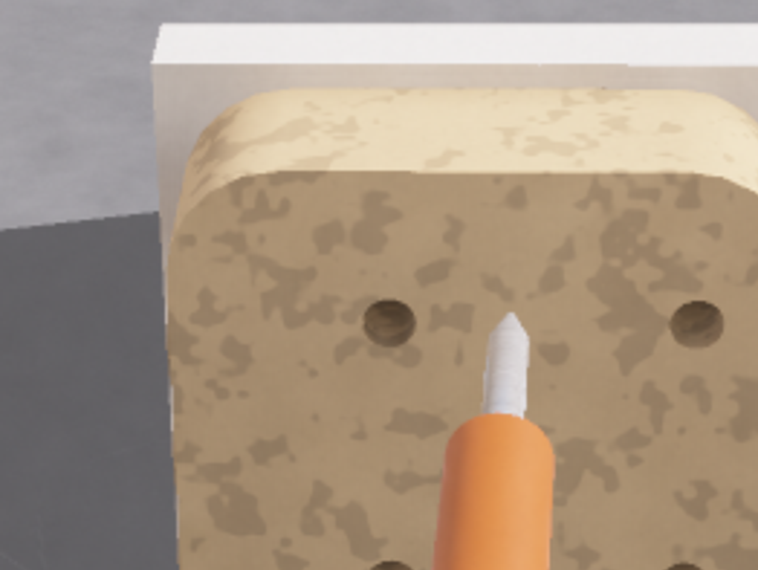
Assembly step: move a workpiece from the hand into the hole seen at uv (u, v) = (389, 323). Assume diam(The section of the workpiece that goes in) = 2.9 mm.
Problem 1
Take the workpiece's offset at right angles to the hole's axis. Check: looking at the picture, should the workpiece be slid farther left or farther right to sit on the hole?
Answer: Farther left

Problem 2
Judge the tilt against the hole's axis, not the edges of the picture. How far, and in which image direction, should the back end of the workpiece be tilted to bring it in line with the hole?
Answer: 2.4° to the right

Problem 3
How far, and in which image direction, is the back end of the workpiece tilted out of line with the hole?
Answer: 2.4° to the left

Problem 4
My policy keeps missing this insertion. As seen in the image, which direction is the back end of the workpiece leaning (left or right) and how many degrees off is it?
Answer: Left, 2.4 degrees

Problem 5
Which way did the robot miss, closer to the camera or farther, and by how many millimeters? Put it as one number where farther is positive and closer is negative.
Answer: -4.4 mm
